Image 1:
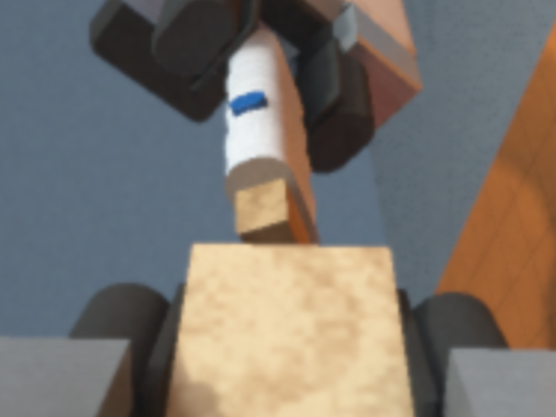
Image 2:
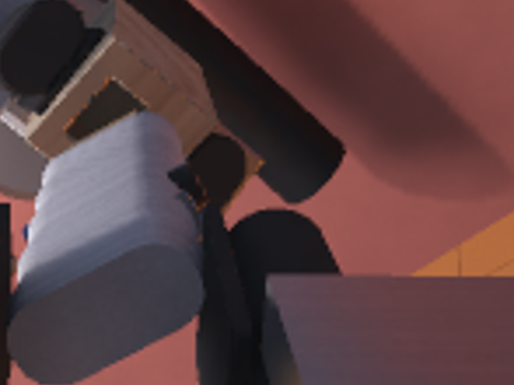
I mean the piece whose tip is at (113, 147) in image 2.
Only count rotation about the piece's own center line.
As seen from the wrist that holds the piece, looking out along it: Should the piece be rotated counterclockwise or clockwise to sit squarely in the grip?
clockwise
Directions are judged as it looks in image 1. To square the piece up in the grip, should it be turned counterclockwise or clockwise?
counterclockwise
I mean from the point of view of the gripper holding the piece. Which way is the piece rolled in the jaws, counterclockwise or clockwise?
counterclockwise
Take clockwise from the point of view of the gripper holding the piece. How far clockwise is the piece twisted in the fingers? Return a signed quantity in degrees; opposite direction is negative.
-30.8
